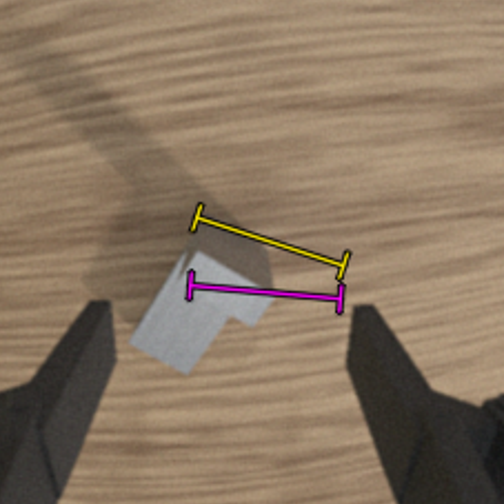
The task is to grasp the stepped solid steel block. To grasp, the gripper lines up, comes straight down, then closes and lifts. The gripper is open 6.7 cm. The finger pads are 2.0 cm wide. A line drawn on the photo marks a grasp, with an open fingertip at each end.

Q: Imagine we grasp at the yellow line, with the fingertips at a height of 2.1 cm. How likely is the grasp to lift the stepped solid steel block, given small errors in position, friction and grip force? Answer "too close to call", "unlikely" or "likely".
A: unlikely
